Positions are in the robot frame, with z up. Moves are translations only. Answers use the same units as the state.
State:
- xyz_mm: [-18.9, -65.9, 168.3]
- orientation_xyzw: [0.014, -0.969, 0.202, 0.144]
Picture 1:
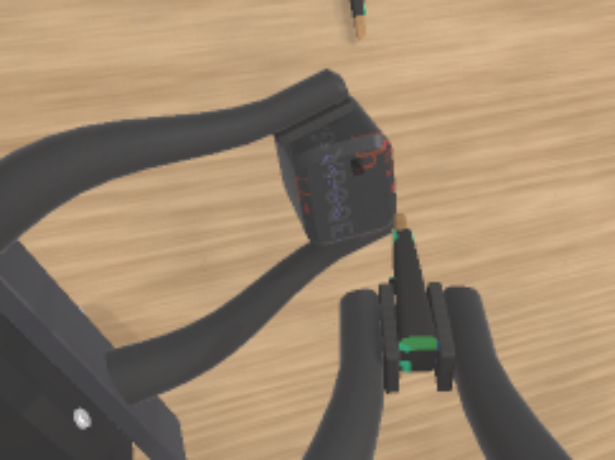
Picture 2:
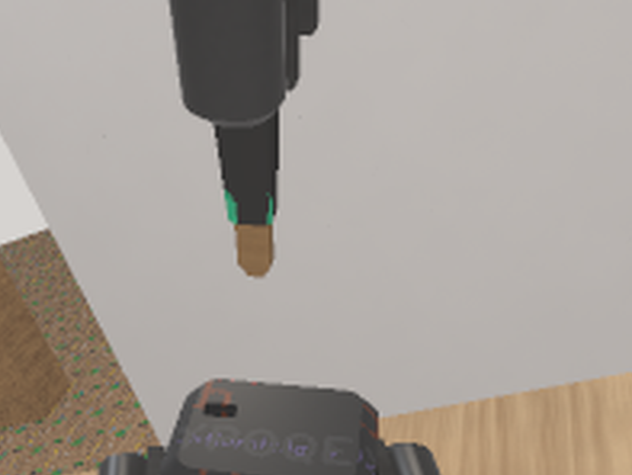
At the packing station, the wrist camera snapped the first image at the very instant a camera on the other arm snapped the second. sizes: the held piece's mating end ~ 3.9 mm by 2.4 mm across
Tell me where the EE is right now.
[-18.9, -65.9, 168.3]
